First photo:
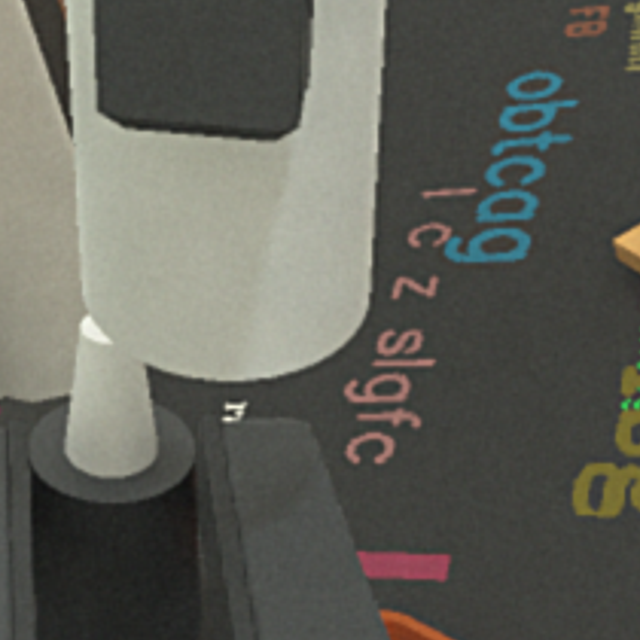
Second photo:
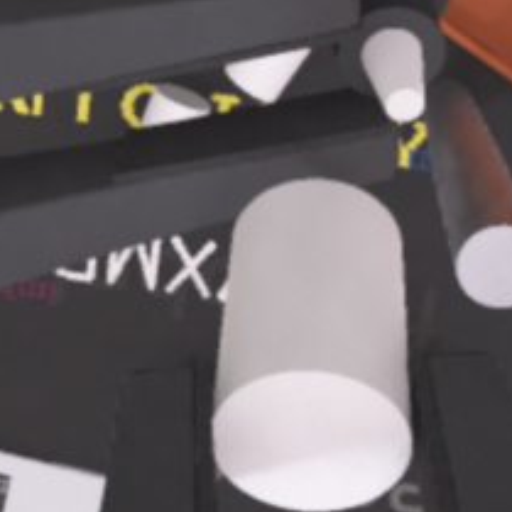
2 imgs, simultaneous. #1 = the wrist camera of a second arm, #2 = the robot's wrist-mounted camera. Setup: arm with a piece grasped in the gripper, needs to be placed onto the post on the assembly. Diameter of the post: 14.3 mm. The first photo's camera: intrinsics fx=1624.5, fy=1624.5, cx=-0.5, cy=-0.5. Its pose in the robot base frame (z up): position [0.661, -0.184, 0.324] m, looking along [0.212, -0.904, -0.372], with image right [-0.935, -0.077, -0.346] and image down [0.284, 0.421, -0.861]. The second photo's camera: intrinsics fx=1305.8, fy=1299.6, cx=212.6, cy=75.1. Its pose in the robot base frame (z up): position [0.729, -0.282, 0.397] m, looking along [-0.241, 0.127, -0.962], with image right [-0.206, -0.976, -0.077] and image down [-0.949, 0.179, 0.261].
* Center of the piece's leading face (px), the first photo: (224, 286)
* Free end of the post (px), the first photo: (109, 326)
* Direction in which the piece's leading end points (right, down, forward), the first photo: [0.07, 0.87, 0.48]
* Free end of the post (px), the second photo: (405, 105)
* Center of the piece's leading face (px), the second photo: (316, 244)
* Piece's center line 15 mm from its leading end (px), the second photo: (313, 341)
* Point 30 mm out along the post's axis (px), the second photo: (451, 282)
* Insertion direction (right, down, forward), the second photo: [-0.02, -0.53, 0.85]
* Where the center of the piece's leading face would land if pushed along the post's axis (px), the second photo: (307, 179)
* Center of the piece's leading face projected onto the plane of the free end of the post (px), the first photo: (221, 435)
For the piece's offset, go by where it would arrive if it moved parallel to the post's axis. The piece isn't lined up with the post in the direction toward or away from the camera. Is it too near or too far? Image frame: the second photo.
Too far
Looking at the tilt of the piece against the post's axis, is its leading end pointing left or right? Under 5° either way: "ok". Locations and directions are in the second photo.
Right
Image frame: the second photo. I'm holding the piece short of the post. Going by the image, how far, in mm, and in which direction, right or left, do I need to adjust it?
13 mm, right
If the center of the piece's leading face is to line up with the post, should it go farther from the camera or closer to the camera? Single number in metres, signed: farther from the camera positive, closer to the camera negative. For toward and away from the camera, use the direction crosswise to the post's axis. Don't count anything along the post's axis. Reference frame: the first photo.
0.012
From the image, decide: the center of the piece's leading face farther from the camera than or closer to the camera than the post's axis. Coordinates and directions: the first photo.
Closer
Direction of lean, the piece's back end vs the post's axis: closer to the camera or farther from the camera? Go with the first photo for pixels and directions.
Closer
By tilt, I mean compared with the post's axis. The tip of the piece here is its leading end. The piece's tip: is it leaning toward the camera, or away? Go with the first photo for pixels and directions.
away
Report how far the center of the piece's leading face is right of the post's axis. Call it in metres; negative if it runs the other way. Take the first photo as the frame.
0.008
